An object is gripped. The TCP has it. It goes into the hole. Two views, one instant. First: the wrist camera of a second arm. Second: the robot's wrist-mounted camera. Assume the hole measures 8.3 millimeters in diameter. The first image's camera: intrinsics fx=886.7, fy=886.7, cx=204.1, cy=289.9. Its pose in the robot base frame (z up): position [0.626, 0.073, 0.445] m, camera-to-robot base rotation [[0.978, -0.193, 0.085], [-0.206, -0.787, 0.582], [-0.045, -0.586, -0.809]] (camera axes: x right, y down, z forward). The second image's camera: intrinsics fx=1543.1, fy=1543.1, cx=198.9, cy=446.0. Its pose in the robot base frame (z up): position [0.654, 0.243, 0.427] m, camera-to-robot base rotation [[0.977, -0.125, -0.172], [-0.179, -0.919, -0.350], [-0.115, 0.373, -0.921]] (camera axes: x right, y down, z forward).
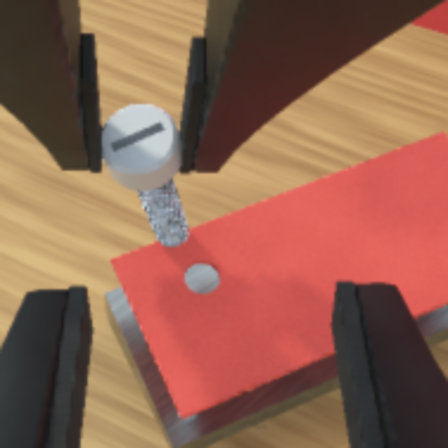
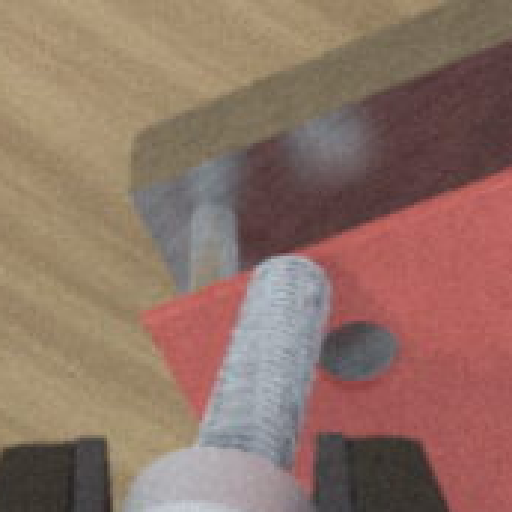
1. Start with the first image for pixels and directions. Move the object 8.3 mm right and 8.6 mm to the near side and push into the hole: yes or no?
No. Swing the object's tail end 11° right, pivoting on its leading end. Then make that move, and guide it straight in.
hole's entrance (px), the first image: (202, 276)
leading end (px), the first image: (172, 232)
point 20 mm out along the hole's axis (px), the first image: (209, 241)
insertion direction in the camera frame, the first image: [-0.08, 0.36, 0.93]
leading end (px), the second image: (291, 290)
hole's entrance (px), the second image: (358, 357)
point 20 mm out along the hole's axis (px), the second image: (377, 483)
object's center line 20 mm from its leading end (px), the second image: (256, 413)
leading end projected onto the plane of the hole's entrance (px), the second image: (289, 272)
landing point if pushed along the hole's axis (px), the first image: (172, 238)
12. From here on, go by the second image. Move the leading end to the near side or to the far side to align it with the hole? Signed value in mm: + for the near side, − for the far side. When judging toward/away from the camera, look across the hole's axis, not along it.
-10.6
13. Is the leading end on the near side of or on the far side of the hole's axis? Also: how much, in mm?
near side, 10.6 mm
